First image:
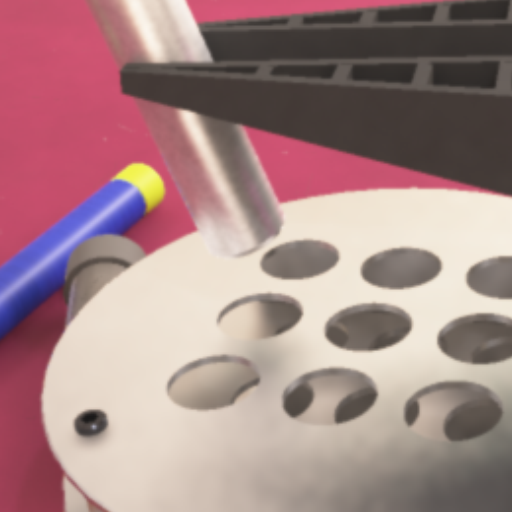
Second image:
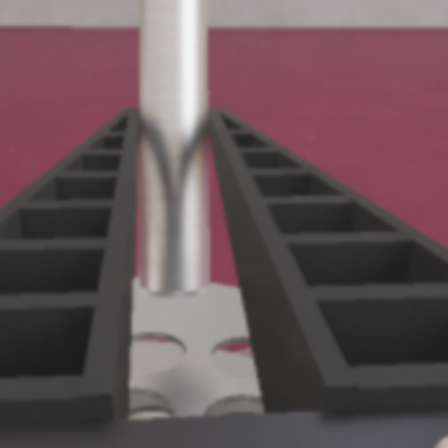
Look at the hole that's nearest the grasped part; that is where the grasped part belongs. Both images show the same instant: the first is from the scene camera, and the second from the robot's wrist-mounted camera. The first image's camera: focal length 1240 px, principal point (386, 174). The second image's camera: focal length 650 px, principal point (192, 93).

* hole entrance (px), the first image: (260, 315)
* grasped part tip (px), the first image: (250, 240)
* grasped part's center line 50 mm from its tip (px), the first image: (141, 13)
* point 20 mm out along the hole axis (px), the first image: (247, 227)
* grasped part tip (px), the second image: (174, 292)
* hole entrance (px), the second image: (149, 351)
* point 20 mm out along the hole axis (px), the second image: (148, 271)
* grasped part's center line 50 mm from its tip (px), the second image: (173, 82)
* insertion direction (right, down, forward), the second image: [-0.01, 0.99, 0.17]
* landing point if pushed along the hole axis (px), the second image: (174, 346)
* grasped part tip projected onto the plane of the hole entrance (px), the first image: (259, 300)
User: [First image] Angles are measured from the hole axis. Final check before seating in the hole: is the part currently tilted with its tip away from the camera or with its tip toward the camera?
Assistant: It is tilted with its tip 6° toward the camera.
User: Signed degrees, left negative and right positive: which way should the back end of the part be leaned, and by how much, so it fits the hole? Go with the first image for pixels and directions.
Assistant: +16°
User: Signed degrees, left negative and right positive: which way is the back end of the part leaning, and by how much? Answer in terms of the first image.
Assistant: -16°
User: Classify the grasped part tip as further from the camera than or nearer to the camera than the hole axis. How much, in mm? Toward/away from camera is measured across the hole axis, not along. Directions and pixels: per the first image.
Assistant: further, 6.1 mm
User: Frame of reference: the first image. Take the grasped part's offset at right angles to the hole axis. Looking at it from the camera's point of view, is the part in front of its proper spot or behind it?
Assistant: behind
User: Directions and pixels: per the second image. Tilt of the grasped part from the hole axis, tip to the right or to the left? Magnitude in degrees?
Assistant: 0°
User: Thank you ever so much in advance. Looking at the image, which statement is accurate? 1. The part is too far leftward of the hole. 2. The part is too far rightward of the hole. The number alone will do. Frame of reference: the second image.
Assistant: 2
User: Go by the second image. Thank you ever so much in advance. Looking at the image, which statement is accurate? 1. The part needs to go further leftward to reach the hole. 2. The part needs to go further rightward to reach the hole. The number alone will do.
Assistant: 1
